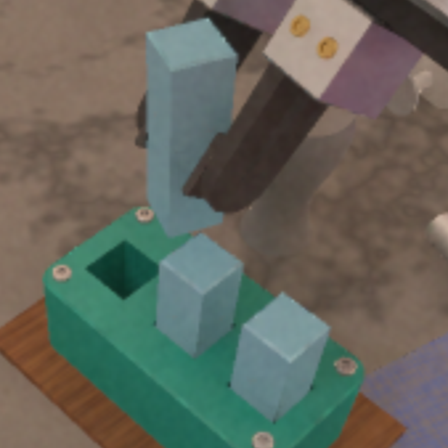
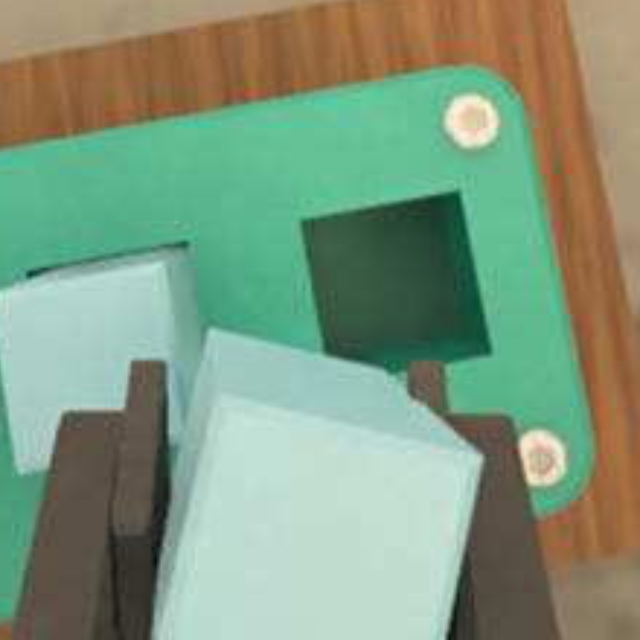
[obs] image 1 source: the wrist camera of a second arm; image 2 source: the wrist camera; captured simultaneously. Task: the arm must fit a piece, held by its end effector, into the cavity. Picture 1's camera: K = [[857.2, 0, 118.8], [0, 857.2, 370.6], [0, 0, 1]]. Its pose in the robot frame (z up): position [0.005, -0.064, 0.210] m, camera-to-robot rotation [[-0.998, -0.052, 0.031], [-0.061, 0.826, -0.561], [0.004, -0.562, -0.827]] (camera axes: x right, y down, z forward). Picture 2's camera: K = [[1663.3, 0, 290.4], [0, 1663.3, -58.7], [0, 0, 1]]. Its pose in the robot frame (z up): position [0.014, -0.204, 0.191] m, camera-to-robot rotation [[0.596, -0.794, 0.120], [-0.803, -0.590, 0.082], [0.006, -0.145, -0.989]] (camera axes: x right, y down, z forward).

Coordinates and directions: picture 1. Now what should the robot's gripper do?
Swing the piece's back end 2 degrees to the right, pivoting on its tip. Twist it 24 degrees anticlockwise, as seen from its back end. Move the piece 15 mm to the left and 3 mm further from the camera. Then slide it straight in.
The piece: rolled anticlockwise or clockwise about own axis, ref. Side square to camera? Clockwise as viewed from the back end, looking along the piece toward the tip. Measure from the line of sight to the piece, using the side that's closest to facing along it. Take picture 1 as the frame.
Anticlockwise
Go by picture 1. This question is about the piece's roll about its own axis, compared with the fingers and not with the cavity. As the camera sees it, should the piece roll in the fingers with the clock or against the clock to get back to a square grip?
against the clock
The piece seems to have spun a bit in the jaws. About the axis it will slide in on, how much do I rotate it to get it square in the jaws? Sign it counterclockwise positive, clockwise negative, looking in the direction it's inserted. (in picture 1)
13°
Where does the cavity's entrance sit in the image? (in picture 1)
[124, 269]
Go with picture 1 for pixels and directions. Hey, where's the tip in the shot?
[184, 213]
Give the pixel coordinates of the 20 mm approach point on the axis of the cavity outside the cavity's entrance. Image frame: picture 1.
[125, 216]
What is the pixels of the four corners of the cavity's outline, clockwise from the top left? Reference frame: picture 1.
[84, 268], [125, 239], [164, 270], [123, 300]
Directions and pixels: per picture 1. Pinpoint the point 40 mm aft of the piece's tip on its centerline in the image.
[189, 71]
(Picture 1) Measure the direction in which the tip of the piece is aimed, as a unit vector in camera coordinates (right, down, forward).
[0.03, 0.59, 0.81]
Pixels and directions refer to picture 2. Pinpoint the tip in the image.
[274, 438]
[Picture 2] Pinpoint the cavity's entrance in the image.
[395, 287]
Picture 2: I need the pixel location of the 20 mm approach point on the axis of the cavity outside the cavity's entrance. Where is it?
[412, 301]
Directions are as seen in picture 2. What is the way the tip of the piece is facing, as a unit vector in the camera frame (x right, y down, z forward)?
[-0.06, 0.16, 0.99]
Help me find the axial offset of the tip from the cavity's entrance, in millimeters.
25 mm
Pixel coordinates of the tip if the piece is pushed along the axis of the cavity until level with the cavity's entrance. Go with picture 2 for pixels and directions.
[275, 397]
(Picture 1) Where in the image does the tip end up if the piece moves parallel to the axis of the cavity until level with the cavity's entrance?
[178, 280]
